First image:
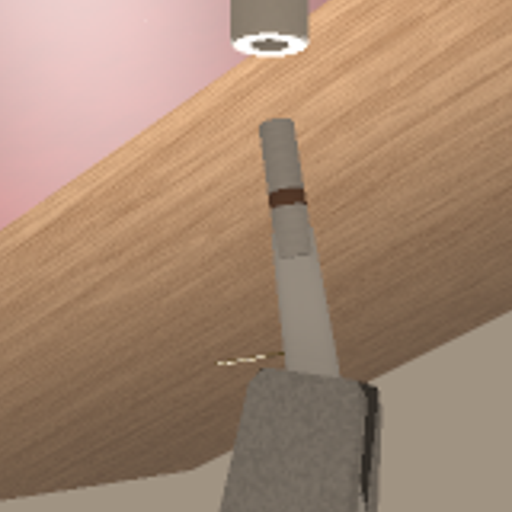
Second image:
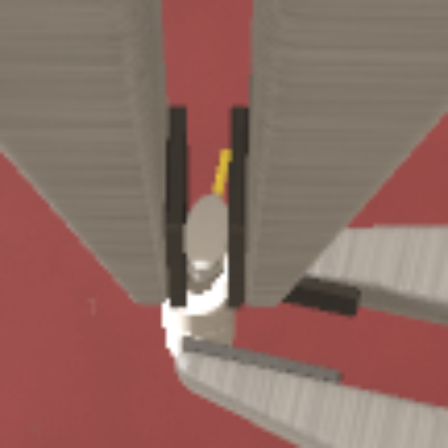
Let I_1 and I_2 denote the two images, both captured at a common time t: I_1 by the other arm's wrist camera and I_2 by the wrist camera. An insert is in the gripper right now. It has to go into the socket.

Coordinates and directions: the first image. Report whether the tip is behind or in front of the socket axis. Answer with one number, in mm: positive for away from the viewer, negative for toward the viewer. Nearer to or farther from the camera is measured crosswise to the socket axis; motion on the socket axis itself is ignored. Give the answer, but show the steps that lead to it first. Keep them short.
The first image: tip at (276, 123), socket at (269, 45)
The second image: tip at (205, 266), socket at (198, 275)
Let g be the gap along the axis, d the offset away from the first image's camera, and s the offset to the right in the first image
s ≈ 0.8 mm
In the first image it looks 8.6 mm out along the axis: 0.95 g + 0.31 d = 8.6
In the second image it looks 0.9 mm across the axis (right is positive): -0.96 d - 0.27 s = 0.9
Solving: g = 9.4 mm, d = -1.2 mm
So: -1.2
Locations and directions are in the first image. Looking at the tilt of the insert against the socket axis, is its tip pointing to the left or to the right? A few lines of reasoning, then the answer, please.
Tip at (276, 123)
20 mm back along its center line: (303, 307)
If it were straight, that would be at (275, 310)
The difference has a component of 28.1 px to the right
At about 9.51 px/mm, that's 28.1 / 9.51 = 3.0 mm
Its rear end leans asin(3.0 / 20) = 9° that way, so its tip points to the left
So: left
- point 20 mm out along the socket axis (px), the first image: (268, 221)
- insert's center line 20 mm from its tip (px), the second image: (206, 252)
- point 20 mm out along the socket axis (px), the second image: (196, 234)
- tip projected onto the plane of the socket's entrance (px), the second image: (206, 284)
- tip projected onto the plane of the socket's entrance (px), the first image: (276, 42)
